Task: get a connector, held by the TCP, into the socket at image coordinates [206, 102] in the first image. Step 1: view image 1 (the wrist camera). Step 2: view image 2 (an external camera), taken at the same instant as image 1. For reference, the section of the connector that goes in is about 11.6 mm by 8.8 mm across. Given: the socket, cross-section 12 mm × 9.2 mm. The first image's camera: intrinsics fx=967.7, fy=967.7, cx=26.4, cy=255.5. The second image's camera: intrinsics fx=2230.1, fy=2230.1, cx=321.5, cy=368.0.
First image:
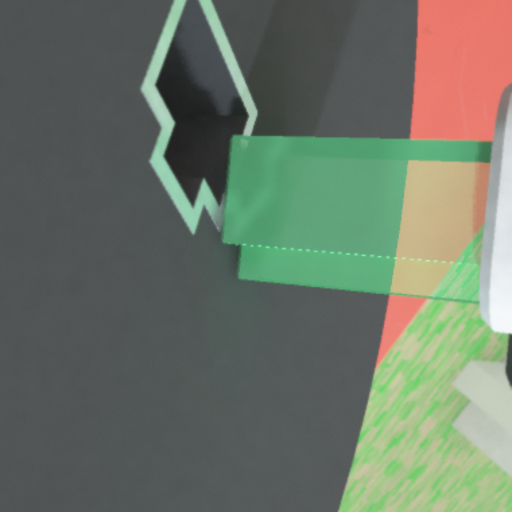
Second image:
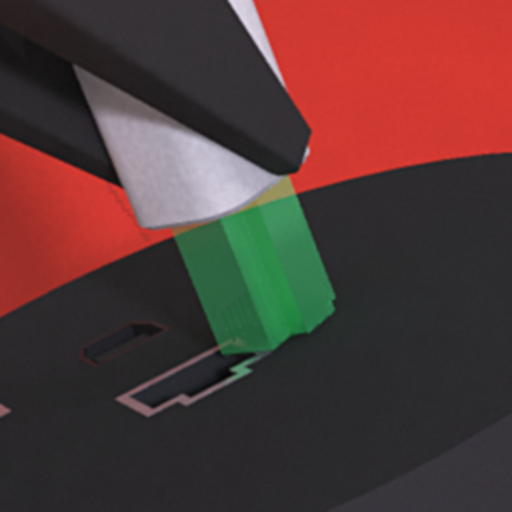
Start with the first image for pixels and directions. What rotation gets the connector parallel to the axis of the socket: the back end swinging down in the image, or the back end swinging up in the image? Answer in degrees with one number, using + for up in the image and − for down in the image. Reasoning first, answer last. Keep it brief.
Tip at (256, 196)
10 mm back along its center line: (415, 205)
If it were straight, that would be at (414, 207)
The difference has a component of 1.9 px up in the image
At about 16.49 px/mm, that's 1.9 / 16.49 = 0.1 mm
Its back end leans asin(0.1 / 10) = 1° that way, so its tip points down in the image
Answer: -1
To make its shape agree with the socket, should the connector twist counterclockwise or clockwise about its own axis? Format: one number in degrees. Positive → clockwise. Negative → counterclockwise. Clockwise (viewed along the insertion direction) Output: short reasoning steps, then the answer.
Across its tip, its midline runs from (250, 262) to (262, 130)
Matched to the socket, that would run from (239, 253) to (272, 142)
So it's rolled about 28° counterclockwise
Answer: +28
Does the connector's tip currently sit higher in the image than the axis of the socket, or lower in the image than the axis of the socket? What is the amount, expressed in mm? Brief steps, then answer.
Tip at (256, 196), socket at (206, 102)
Gap along the axis ≈ 0.2 mm
Pushed straight in, it lands at (253, 196)
Its miss has a component of 91.6 px down in the image
Scale that way ≈ 16.14 px/mm
Offset = 91.6 / 16.14 = 5.7 mm
Answer: 5.7 mm lower
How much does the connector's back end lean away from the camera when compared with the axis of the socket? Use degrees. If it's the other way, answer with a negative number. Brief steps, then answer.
Tip at (256, 196)
10 mm back along its center line: (415, 205)
If it were straight, that would be at (414, 207)
The difference has a component of 0.2 px away from the camera
At about 3.64 px/mm, that's 0.2 / 3.64 = 0.1 mm
Its back end leans asin(0.1 / 10) = 1° that way, so its tip points towards the camera
Answer: +1
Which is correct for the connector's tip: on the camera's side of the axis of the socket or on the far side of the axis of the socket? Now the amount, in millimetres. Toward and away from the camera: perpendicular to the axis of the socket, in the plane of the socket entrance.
8.8 mm to the far side
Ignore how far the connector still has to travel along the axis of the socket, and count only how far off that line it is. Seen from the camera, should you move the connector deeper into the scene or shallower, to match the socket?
Shallower
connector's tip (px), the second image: (280, 327)
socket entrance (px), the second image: (192, 375)
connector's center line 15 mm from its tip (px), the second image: (226, 192)
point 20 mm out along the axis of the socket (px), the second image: (118, 193)
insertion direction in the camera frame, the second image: [0.34, 0.88, 0.33]
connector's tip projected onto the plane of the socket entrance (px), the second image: (280, 329)
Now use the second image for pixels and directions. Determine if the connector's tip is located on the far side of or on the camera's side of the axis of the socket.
far side
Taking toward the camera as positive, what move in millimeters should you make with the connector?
3.4 mm
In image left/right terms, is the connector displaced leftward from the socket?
No
